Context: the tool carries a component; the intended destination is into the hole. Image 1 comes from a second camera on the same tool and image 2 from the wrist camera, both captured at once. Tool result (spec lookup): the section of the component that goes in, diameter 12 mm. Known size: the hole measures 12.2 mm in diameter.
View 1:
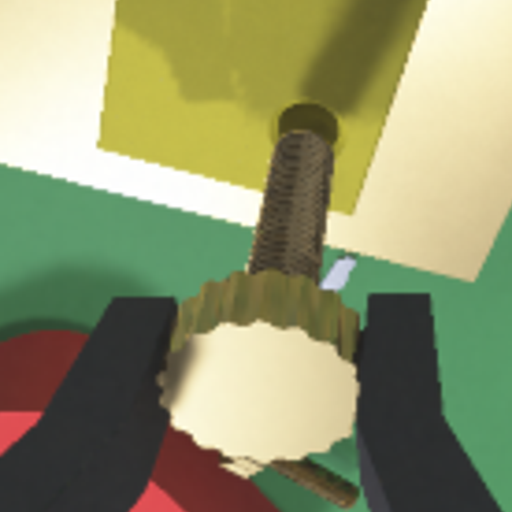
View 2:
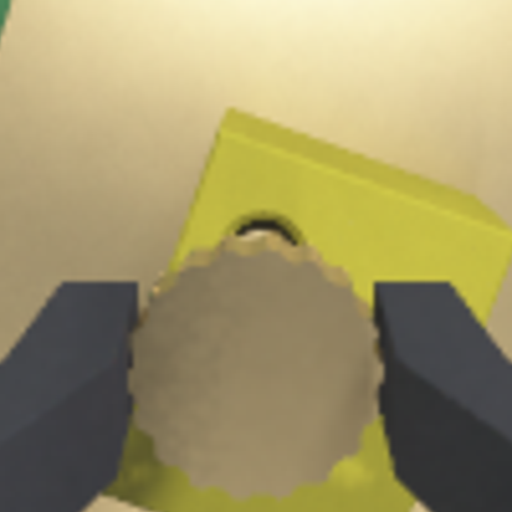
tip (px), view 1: [304, 155]
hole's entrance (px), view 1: [307, 133]
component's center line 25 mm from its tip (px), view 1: [290, 235]
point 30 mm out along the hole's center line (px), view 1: [291, 225]
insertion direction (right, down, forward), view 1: [-0.04, -0.65, 0.76]
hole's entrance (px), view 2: [262, 257]
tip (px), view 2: [261, 266]
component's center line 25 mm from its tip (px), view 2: [259, 302]
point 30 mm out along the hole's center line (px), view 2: [260, 297]
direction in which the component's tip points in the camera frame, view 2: [0.02, -0.15, 0.99]
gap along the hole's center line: 7.8 mm
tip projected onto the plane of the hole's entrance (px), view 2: [262, 257]
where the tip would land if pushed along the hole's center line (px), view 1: [307, 133]
